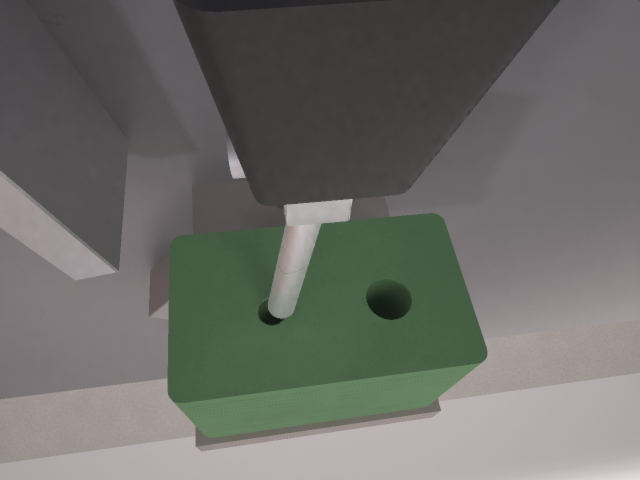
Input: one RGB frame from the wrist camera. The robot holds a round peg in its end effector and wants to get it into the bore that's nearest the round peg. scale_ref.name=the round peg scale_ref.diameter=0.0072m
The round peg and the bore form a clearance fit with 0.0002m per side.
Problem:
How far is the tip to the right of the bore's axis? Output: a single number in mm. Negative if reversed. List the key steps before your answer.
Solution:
Tip at (281,306), bore at (271,311)
Gap along the axis ≈ 2.9 mm
Pushed straight in, it lands at (281,310)
Its miss has a component of 9.3 px to the right
Scale that way ≈ 3.69 px/mm
Offset = 9.3 / 3.69 = 2.5 mm
Answer: 2.5
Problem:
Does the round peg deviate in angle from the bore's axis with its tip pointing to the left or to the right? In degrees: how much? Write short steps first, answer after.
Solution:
Tip at (281,306)
30 mm back along its center line: (299,238)
If it were straight, that would be at (280,251)
The difference has a component of 19.8 px to the right
At about 4.64 px/mm, that's 19.8 / 4.64 = 4.3 mm
Its tail end leans asin(4.3 / 30) = 8° that way, so its tip points to the left
Answer: left, 8°
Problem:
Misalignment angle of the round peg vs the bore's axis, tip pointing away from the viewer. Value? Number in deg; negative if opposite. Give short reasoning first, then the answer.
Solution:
If it were straight, the round peg would be seen about 23° from end-on
It's seen about 30° from end-on
Its tail end leans 30 - 23 = 7° away from the viewer, so its tip points toward the viewer
Answer: -7
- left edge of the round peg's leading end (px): (267,305)
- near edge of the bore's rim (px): (272,324)
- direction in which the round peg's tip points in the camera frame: [-0.20, 0.60, 0.77]
